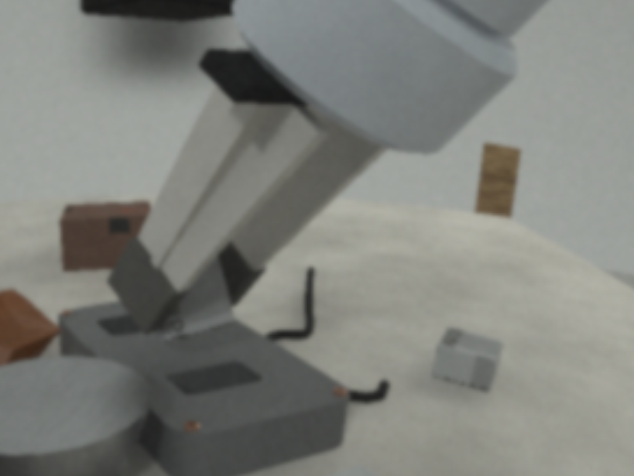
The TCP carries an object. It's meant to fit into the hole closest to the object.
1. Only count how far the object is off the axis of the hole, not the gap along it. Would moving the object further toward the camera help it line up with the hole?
Yes
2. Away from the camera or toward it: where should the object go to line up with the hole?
Toward it
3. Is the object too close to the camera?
No.
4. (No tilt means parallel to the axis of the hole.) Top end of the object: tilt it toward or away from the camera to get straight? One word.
toward
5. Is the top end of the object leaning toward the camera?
No
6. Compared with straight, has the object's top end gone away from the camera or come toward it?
Away
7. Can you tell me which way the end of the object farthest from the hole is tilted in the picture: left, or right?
Left
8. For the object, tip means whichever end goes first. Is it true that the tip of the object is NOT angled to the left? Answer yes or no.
yes
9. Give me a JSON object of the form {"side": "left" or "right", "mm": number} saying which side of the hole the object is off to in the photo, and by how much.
{"side": "left", "mm": 7}
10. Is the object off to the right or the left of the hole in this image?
The left
